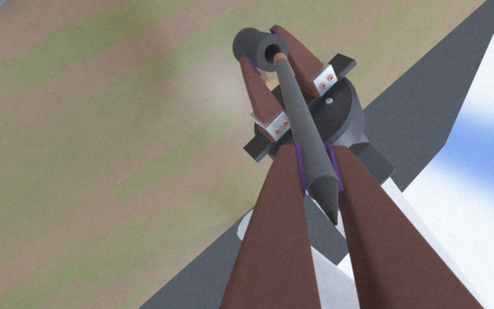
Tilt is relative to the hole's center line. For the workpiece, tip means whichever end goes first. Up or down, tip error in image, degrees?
Up 11.1°
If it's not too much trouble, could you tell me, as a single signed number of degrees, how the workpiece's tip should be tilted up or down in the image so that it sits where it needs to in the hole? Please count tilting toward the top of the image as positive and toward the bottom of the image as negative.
-11.1°
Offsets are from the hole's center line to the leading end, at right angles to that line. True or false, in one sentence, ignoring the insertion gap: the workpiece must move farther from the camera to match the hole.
False, it must not move farther from the camera.
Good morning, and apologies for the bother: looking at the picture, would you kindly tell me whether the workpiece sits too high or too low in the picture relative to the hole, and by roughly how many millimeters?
Too low, by 1.7 mm
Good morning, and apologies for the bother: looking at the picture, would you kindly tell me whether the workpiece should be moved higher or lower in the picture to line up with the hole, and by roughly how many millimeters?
Higher, by 1.7 mm
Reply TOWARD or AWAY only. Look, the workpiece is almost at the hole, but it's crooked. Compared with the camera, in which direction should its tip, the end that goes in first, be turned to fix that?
TOWARD
